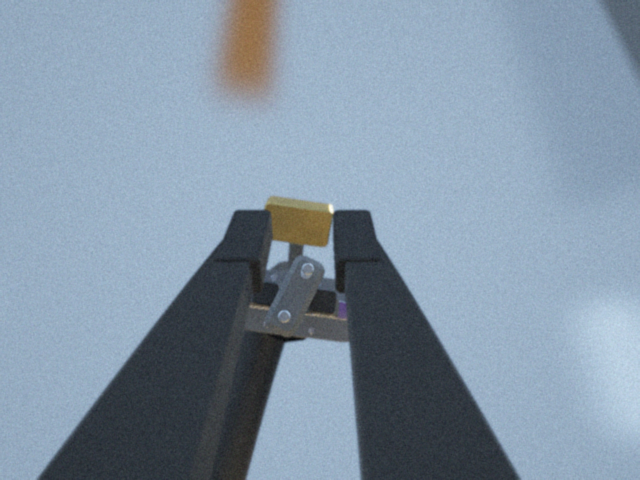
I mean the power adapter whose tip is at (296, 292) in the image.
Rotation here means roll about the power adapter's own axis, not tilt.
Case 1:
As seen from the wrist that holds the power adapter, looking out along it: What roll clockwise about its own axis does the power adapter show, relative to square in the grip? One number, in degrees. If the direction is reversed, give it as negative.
-19
